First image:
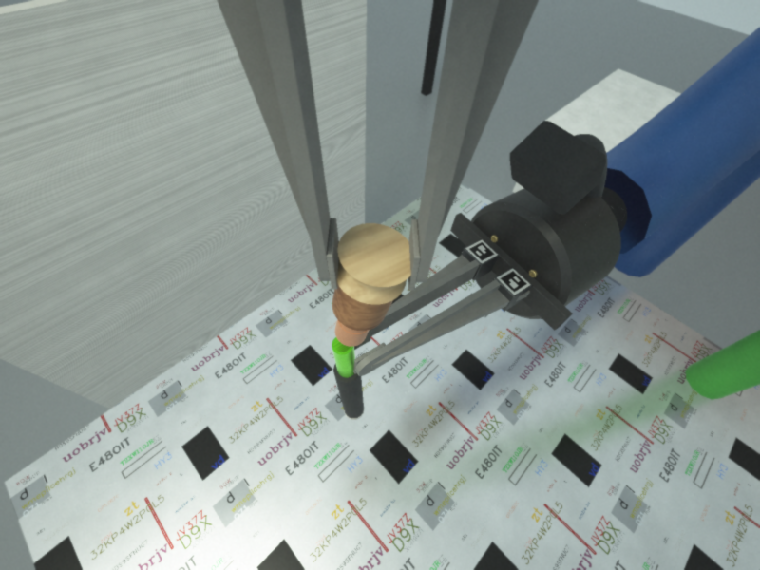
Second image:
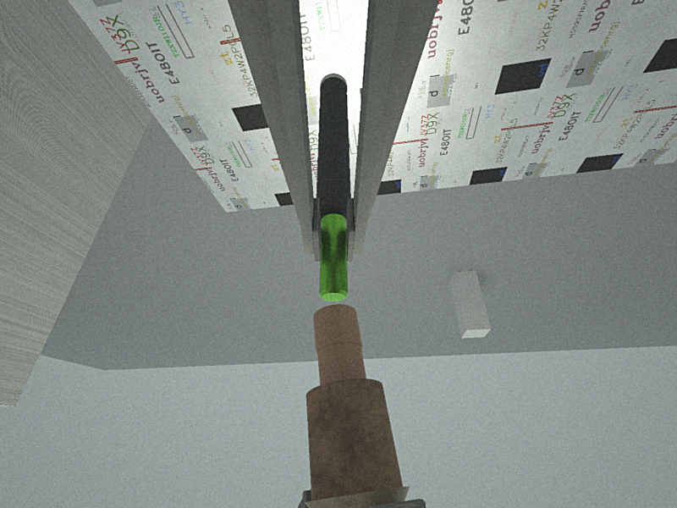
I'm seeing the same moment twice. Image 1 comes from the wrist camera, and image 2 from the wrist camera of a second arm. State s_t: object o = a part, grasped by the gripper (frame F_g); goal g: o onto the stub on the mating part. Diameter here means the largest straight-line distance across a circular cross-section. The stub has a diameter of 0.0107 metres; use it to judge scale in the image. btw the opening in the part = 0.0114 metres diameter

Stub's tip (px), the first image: x=342, y=343
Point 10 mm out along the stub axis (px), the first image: x=341, y=334
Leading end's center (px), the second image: x=334, y=314
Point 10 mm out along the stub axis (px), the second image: x=333, y=324
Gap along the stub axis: 8.2 mm
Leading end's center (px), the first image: x=350, y=331
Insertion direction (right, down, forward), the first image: [-0.02, 0.55, 0.84]
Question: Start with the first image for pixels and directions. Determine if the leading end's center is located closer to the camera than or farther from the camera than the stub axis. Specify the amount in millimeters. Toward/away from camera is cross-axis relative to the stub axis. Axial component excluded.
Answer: 1.6 mm farther
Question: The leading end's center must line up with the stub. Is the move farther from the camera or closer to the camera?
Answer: Closer
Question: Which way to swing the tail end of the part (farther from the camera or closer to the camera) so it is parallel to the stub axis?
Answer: Farther
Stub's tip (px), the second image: x=333, y=297
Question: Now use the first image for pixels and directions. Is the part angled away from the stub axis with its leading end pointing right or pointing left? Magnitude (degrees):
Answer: 11° left
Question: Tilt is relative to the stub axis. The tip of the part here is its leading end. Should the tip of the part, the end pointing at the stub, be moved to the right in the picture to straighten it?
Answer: Yes
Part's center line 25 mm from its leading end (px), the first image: x=359, y=305
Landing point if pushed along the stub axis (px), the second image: x=334, y=292
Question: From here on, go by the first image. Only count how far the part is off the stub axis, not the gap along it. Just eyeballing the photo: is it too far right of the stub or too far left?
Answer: It's too far right.
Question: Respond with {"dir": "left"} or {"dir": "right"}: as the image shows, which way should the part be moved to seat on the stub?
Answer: {"dir": "left"}
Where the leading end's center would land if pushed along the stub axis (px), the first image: x=351, y=339
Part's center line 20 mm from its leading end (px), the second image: x=342, y=374
